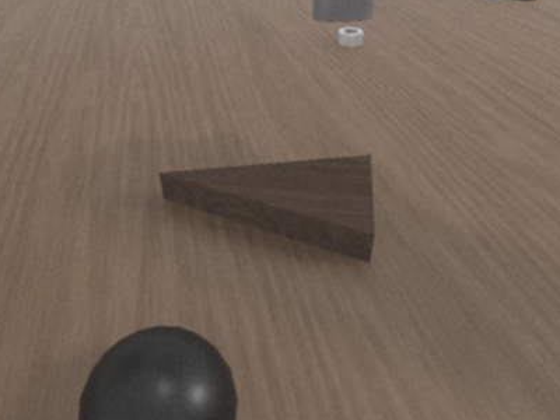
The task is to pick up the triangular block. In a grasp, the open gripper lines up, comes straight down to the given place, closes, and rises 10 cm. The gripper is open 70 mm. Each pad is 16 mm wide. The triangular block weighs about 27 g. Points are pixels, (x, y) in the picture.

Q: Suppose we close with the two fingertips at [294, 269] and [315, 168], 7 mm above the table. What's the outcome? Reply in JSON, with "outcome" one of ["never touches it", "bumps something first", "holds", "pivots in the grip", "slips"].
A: {"outcome": "holds"}
